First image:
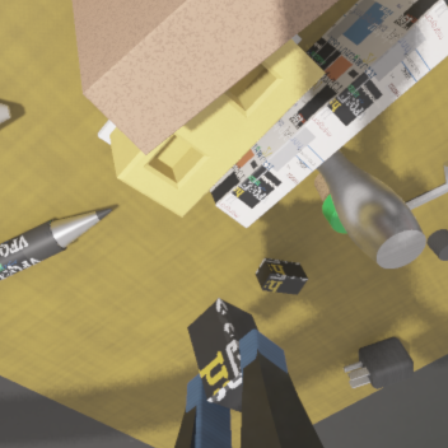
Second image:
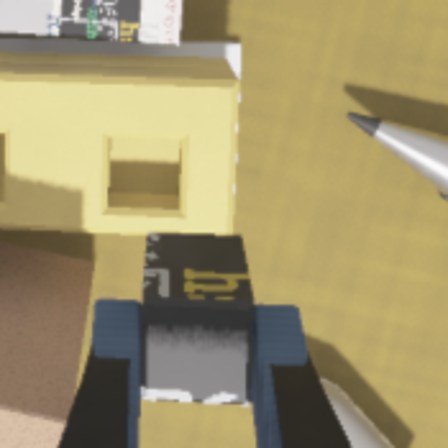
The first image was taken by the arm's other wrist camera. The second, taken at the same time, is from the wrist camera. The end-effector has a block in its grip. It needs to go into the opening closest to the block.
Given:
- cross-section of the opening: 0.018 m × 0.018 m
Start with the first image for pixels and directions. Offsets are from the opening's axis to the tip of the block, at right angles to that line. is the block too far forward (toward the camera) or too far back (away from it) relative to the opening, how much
too far back, 8.3 mm
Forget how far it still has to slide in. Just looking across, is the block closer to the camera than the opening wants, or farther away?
farther away
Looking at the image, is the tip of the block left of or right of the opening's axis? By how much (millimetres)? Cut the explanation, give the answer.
Left, 4.4 mm
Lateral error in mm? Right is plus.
-4.4 mm
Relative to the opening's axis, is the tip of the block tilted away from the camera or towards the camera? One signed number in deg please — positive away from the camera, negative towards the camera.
1.7
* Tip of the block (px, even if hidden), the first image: (218, 318)
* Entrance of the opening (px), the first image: (176, 161)
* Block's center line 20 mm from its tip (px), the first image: (236, 368)
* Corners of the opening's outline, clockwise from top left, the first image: (175, 136), (204, 157), (178, 185), (148, 166)
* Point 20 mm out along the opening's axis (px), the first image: (185, 187)
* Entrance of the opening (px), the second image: (144, 175)
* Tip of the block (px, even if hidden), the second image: (193, 275)
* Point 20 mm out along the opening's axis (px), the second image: (144, 197)
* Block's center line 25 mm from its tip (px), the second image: (196, 340)
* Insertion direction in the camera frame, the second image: [0.09, -0.14, 0.99]
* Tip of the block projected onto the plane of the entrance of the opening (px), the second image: (178, 157)
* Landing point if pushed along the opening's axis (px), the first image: (172, 179)
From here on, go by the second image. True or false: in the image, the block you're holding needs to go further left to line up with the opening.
True
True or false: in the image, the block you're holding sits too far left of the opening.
False
